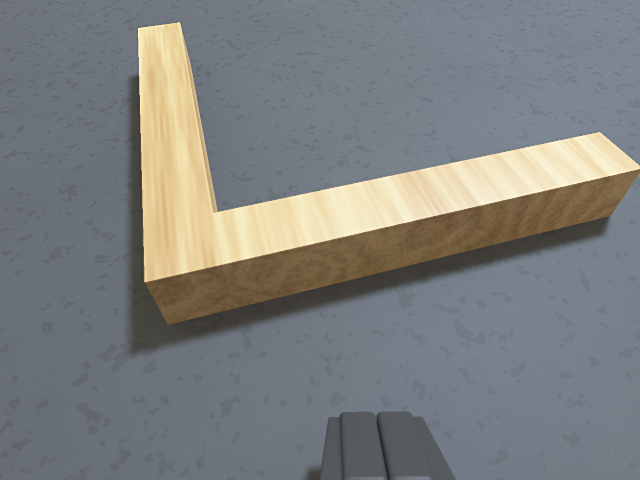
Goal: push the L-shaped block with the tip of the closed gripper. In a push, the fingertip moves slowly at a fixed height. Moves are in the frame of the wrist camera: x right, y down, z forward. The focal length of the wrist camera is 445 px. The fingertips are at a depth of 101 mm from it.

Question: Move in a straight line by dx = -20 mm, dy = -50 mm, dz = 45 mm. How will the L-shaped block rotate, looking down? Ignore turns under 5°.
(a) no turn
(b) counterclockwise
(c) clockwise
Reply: a

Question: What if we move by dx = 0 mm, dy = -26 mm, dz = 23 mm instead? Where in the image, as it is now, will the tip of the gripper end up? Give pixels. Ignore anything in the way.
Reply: [365, 306]
